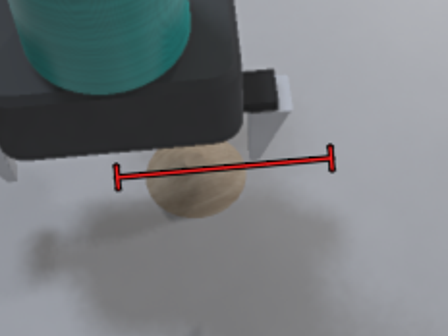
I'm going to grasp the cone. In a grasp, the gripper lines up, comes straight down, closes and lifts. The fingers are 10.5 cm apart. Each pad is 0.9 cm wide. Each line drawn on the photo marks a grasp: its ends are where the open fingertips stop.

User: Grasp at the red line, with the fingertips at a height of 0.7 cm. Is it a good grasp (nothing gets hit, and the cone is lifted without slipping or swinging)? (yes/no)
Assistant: no
